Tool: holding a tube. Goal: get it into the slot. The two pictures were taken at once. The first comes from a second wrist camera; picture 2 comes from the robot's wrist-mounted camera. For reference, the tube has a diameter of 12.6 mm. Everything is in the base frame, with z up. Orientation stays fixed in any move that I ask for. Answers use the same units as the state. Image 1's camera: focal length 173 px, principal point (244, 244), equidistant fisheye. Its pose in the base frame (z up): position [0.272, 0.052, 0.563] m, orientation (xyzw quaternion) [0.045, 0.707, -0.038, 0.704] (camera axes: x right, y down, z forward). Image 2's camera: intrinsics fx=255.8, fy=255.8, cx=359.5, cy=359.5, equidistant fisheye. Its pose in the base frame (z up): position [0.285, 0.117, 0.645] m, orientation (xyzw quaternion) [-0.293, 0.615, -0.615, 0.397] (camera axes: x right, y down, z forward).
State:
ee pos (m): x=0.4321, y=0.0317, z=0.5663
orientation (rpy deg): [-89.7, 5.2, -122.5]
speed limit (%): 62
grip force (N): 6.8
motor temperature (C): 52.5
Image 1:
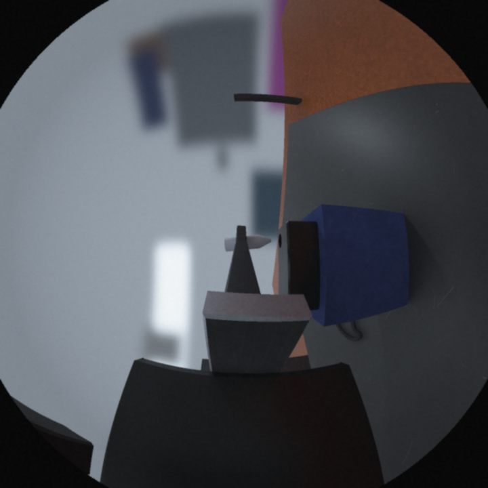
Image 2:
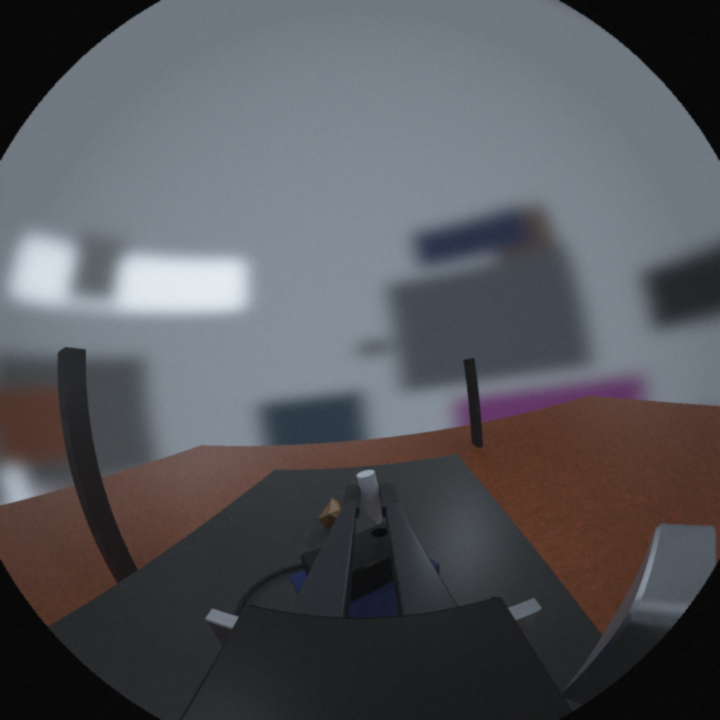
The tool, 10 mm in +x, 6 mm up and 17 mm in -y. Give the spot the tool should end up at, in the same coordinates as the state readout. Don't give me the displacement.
x=0.4421, y=0.0147, z=0.5723
